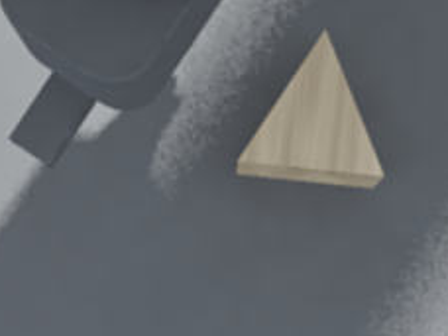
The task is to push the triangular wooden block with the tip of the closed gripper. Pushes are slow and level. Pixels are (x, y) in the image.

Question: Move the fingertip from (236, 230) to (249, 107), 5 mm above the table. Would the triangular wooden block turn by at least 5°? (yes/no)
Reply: yes
